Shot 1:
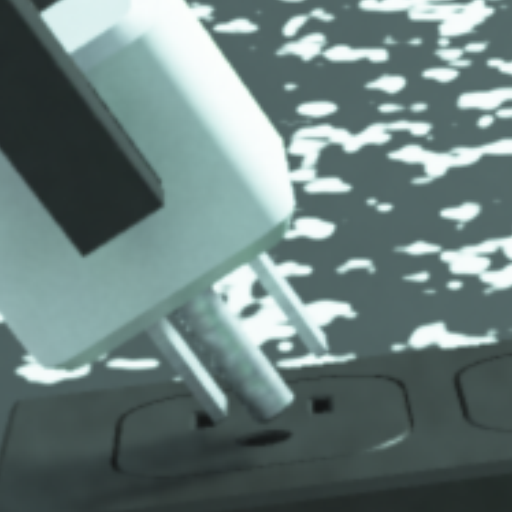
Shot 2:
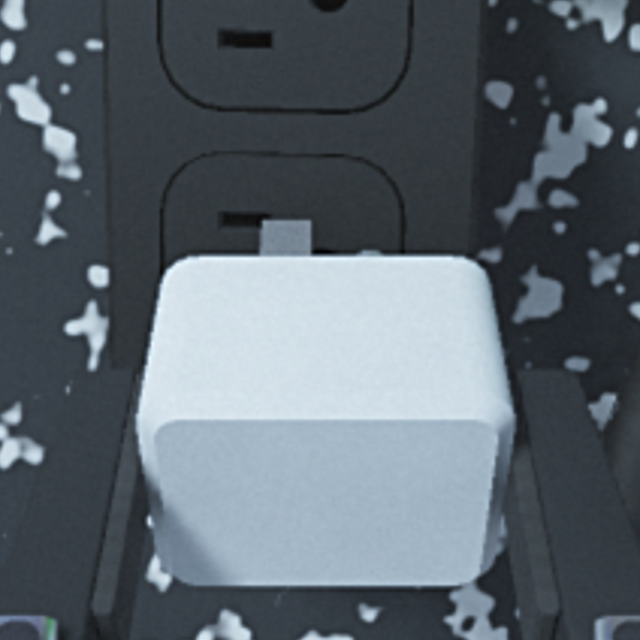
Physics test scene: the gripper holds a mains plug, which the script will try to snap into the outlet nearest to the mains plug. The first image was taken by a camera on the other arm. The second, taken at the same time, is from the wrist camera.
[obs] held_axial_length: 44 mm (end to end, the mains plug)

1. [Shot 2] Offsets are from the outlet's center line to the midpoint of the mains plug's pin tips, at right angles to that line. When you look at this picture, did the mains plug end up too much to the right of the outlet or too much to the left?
right

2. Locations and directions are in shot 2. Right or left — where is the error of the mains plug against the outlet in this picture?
Right

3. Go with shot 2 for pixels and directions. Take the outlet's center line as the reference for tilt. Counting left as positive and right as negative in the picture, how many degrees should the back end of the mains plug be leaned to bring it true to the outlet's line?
2°

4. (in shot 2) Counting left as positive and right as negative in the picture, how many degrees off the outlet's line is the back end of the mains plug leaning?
-2°

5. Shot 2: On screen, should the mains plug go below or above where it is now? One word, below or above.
below

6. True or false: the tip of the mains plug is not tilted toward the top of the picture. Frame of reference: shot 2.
False
